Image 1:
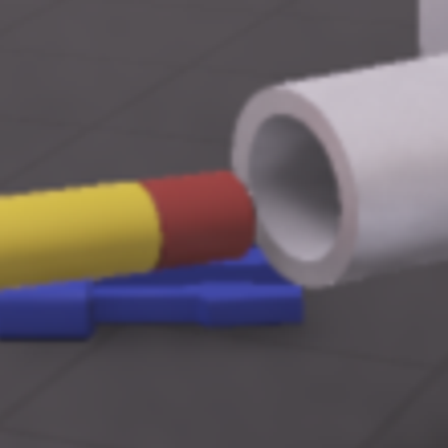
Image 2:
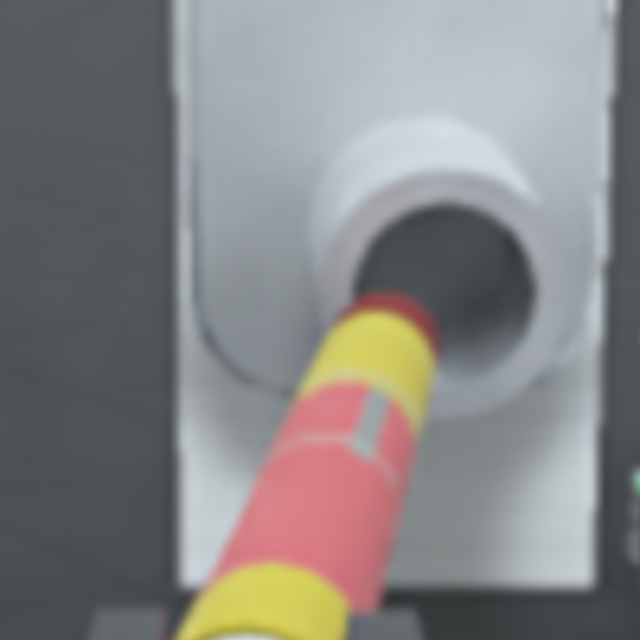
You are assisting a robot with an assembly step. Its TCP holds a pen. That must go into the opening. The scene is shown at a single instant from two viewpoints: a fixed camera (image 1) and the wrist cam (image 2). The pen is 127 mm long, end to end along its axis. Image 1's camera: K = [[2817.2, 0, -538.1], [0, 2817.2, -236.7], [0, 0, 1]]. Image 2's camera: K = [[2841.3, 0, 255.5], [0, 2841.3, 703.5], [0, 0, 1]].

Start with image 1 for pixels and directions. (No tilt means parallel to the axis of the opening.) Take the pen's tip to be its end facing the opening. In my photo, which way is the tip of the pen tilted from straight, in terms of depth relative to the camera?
Toward the camera
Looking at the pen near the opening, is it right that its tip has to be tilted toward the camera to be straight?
No
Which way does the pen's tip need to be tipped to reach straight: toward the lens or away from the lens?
Away from the lens, by 5.0°.
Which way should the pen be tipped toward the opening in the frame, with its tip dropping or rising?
rising
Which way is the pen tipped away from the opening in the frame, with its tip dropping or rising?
dropping
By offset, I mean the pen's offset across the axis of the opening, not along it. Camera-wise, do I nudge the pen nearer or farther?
nearer
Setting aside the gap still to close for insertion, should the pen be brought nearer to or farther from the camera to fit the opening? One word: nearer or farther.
nearer
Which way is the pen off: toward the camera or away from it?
Away from the camera, 7 mm.
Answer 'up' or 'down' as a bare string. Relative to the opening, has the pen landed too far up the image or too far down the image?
down
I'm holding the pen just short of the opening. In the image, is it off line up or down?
down
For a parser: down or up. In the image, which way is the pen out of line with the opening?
down
